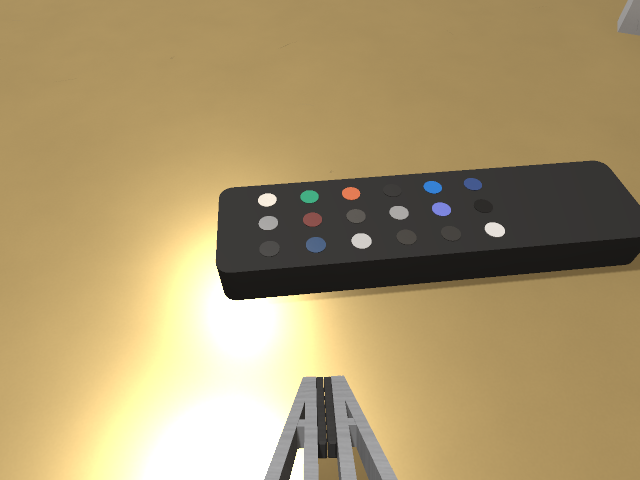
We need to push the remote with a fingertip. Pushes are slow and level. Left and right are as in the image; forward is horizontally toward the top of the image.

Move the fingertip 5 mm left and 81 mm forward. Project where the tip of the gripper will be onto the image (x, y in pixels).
(309, 190)

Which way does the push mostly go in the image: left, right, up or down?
up

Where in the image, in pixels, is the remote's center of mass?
(426, 225)

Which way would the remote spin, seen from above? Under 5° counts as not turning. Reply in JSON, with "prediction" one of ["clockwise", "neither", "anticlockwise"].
{"prediction": "clockwise"}
